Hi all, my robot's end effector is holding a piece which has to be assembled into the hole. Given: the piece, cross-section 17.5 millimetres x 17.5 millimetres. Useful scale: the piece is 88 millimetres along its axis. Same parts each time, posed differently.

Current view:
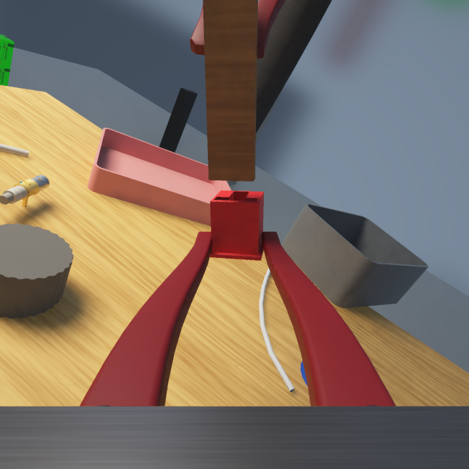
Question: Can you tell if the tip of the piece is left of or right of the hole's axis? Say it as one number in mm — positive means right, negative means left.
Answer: -1.5
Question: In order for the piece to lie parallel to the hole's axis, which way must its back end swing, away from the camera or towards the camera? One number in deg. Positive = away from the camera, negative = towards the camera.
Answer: 0
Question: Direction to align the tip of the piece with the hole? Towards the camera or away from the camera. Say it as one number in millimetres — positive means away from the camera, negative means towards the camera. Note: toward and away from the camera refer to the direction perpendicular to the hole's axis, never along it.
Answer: 7.3
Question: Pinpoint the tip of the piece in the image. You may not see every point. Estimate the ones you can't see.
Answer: (234, 176)
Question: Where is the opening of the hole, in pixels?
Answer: (238, 195)
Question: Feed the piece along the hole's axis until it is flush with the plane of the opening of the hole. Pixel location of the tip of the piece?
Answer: (234, 199)
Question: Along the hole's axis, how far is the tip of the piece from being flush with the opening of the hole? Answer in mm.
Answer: 9.6 mm

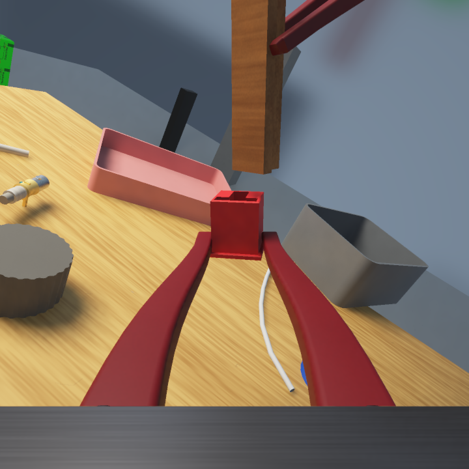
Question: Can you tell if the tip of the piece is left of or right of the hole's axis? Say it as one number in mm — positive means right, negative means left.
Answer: 9.5
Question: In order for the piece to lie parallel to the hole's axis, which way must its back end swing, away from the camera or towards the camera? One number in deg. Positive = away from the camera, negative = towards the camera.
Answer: 0
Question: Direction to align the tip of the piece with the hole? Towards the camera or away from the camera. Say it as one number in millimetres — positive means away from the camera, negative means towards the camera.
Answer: -4.1
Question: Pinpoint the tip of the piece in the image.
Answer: (260, 169)
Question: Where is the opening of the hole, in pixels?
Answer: (238, 195)
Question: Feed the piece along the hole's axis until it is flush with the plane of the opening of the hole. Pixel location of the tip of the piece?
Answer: (259, 193)
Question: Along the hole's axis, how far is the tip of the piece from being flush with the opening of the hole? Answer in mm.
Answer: 10.7 mm

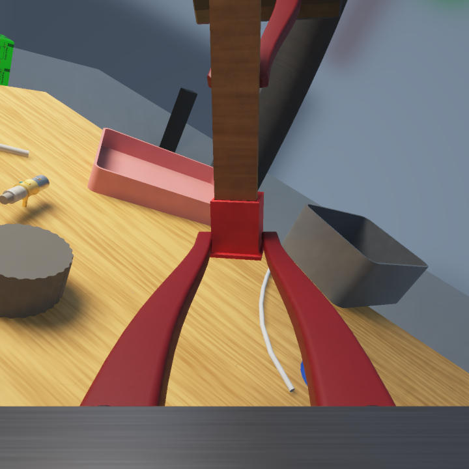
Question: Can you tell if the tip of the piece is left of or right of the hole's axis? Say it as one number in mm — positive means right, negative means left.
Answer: 0.0
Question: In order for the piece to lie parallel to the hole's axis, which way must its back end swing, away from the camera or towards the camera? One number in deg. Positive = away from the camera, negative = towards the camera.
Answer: 0
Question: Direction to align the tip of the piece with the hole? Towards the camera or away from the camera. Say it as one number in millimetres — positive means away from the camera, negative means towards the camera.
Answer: 0.0
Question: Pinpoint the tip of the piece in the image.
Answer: (238, 195)
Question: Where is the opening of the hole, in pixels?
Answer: (238, 195)
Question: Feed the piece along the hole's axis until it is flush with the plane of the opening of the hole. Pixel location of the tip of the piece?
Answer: (238, 195)
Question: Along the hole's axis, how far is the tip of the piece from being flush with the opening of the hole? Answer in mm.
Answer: 0.2 mm

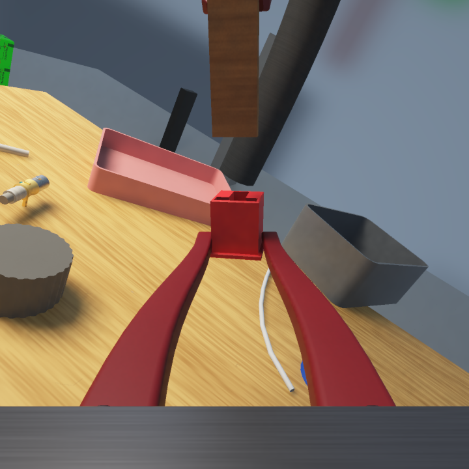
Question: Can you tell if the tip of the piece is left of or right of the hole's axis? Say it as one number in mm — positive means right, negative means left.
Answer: -0.2
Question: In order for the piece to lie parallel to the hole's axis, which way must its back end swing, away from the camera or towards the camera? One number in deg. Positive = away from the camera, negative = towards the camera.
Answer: 0
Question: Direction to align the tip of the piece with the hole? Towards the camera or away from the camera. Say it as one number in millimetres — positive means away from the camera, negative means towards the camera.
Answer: -0.1
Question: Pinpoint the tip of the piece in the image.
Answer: (238, 135)
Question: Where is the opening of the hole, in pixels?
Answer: (238, 195)
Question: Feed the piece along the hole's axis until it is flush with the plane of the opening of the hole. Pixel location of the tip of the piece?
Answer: (238, 195)
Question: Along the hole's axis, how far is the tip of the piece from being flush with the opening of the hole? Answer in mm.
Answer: 25.2 mm

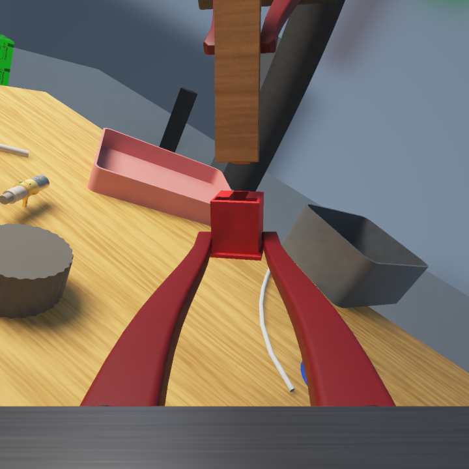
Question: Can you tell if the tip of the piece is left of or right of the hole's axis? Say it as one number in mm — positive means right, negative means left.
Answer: 0.5
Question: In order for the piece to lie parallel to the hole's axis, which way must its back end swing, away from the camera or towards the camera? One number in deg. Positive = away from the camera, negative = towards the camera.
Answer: -11
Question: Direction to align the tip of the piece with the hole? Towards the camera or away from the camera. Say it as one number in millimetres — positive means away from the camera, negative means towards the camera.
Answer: -3.3
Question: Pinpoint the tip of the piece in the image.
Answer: (239, 162)
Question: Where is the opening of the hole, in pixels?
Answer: (238, 195)
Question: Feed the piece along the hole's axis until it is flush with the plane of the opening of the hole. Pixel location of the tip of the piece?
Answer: (239, 194)
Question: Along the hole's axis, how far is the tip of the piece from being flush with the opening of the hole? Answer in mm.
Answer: 13.8 mm

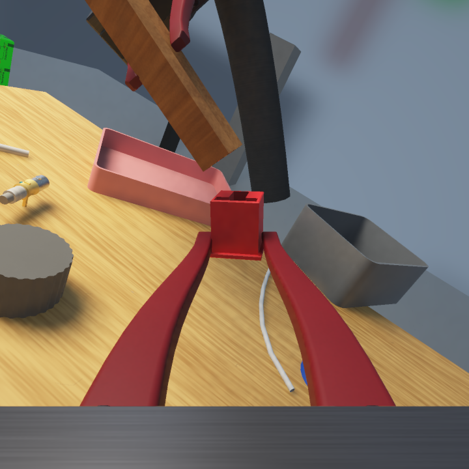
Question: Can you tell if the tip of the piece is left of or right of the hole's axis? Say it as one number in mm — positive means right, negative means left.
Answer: -4.9
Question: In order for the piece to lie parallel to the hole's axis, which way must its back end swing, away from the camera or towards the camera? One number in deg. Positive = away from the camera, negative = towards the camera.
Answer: -7
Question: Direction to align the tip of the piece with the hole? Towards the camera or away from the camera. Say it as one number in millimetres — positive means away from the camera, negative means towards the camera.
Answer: -3.1
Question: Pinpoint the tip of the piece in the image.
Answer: (226, 155)
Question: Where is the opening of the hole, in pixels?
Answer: (238, 195)
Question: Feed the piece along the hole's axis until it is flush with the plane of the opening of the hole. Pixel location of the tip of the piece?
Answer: (227, 194)
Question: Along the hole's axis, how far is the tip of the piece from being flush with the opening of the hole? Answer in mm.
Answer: 17.0 mm

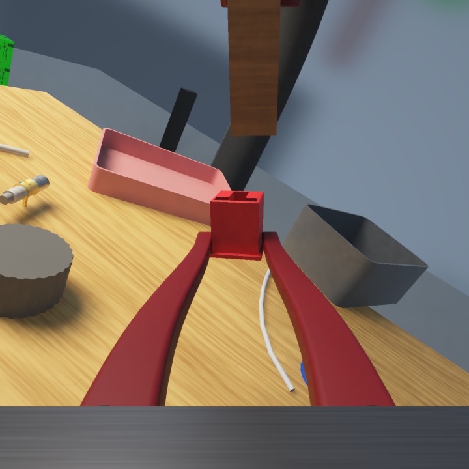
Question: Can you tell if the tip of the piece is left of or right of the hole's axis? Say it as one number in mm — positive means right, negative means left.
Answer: 6.4
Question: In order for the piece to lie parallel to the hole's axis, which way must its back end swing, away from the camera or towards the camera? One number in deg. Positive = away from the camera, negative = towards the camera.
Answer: 6
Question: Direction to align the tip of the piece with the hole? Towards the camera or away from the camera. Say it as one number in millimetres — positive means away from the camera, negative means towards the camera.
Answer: 0.5
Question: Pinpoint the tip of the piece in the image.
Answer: (254, 132)
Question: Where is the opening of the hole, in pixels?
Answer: (238, 195)
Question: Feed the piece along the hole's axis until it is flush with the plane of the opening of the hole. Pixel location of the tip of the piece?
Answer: (253, 196)
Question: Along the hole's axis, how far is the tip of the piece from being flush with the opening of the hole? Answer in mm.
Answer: 26.6 mm

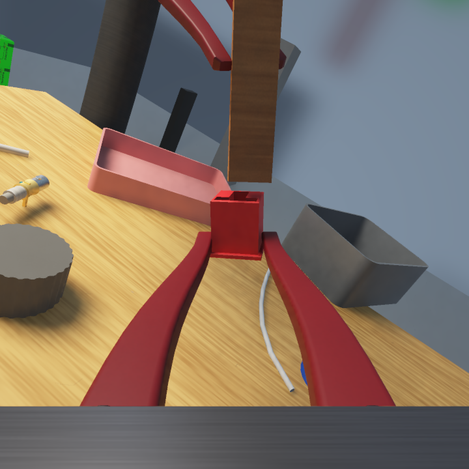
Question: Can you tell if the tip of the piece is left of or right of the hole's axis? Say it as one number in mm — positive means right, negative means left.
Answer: 3.7
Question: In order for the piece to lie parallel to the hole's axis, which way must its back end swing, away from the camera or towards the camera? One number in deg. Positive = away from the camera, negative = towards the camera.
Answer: -7
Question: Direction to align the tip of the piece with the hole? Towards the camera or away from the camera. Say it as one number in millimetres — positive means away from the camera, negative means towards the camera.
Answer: 1.2
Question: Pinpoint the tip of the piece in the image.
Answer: (247, 180)
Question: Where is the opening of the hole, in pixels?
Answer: (238, 195)
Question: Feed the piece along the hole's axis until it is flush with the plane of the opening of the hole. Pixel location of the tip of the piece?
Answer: (247, 196)
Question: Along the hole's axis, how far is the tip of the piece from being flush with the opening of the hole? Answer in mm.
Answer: 6.8 mm
